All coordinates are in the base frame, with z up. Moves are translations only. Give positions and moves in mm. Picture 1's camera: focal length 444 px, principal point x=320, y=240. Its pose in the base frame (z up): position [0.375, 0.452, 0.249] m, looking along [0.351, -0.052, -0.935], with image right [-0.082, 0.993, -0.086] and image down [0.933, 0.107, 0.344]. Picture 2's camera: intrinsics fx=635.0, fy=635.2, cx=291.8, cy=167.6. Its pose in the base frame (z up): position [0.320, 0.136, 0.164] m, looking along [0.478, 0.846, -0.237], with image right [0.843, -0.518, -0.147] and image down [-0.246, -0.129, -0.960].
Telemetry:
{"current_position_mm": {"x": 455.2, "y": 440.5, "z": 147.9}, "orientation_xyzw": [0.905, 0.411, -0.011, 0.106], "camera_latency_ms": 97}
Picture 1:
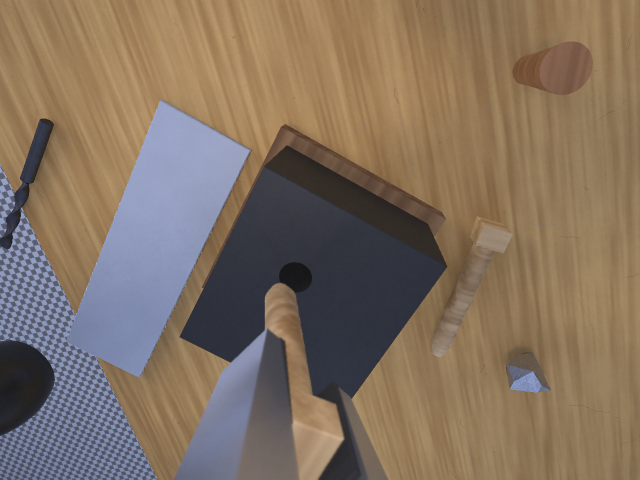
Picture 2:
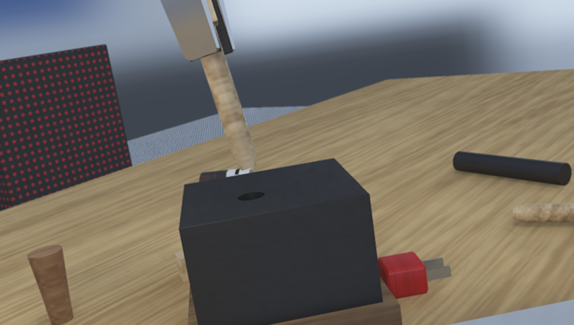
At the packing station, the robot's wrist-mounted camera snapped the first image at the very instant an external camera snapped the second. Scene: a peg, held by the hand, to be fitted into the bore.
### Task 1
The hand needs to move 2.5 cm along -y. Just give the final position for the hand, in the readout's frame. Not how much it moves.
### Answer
{"x": 455.2, "y": 415.5, "z": 147.9}
